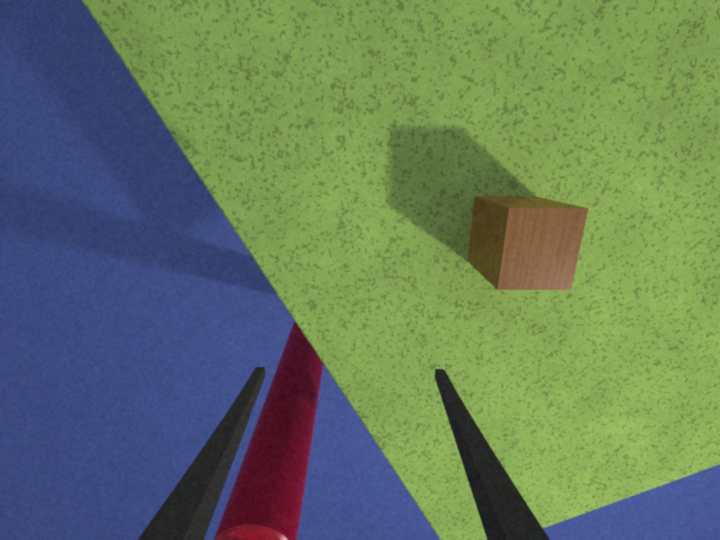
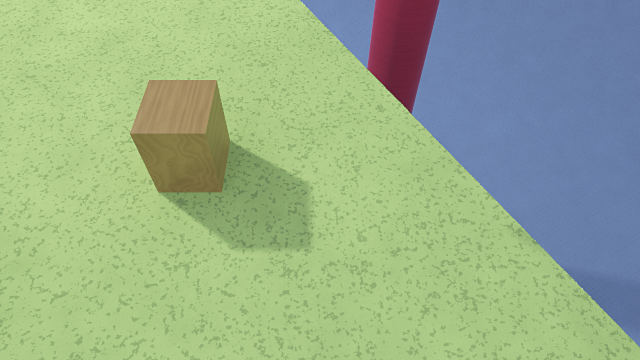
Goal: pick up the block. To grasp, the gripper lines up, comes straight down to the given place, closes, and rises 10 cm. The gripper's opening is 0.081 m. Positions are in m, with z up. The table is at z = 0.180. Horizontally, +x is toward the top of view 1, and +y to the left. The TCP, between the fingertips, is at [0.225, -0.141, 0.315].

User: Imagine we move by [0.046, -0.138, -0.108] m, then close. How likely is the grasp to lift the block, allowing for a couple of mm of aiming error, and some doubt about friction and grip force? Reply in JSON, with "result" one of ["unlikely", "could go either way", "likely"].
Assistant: {"result": "could go either way"}
